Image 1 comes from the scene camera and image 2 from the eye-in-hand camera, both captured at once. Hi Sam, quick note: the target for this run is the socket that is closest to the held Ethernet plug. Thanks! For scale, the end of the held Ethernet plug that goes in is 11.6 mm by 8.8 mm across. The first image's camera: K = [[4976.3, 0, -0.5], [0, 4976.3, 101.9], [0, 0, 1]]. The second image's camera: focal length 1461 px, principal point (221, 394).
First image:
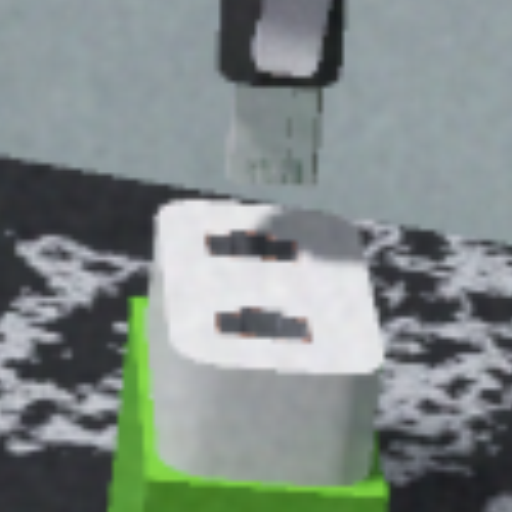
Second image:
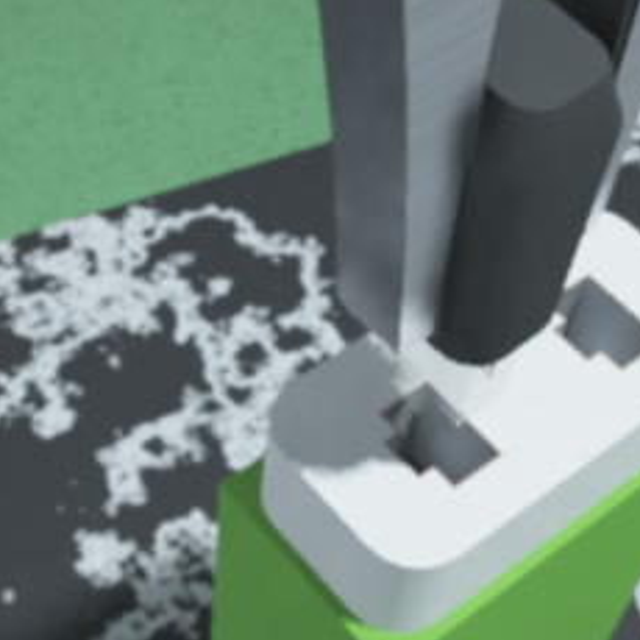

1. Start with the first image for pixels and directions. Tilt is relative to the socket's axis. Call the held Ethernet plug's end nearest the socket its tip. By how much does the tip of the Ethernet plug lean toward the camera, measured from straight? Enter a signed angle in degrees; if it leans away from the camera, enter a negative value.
3.3°
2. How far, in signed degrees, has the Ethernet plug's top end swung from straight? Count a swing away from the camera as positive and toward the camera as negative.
+3.3°
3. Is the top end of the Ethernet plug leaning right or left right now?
Left
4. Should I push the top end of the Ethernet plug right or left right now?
Right
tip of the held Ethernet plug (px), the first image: (271, 179)
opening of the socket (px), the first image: (251, 248)
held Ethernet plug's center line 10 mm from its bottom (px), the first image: (276, 108)
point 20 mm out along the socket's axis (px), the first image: (267, 111)
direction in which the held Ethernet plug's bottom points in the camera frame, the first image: [-0.05, 0.95, 0.30]
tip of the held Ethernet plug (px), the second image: (443, 373)
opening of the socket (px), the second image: (440, 433)
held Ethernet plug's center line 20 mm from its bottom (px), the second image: (471, 262)
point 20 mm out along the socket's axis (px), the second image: (470, 325)
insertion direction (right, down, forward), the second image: [-0.03, 0.57, 0.82]
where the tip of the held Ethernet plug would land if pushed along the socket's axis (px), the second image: (429, 425)
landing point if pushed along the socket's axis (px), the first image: (262, 248)
